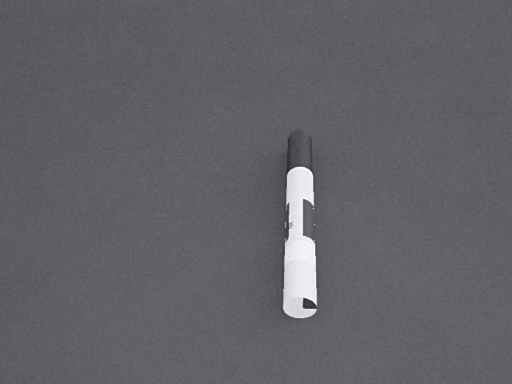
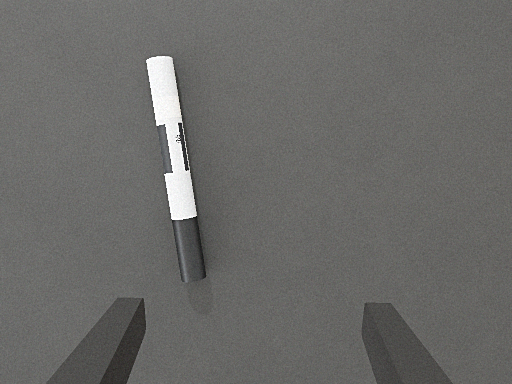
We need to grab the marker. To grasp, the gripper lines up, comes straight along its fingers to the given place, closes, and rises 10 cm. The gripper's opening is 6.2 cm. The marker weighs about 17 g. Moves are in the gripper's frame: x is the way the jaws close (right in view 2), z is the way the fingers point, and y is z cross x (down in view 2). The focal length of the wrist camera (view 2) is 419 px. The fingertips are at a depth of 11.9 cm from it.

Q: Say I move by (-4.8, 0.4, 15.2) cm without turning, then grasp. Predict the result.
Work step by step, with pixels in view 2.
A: Open fingertips: (131, 171) and (230, 173)
Their height above the table: 1.0 cm
Way in: clear.
The fingers overlap it by 0.8 cm from their tips.
Width at the pads: 1.6 cm
Once gripped, the pads press on it about 20° from head-on.
Weight: about 17 g
Center of mass: (177, 171)
The pads can hold that.
Answer: It's held firmly, and lifts cleanly.

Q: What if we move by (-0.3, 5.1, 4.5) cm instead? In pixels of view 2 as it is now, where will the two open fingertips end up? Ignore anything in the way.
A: (174, 351) and (319, 354)

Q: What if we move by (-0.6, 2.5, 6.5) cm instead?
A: (173, 272) and (311, 275)

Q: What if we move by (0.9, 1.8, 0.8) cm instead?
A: (182, 345) and (378, 349)
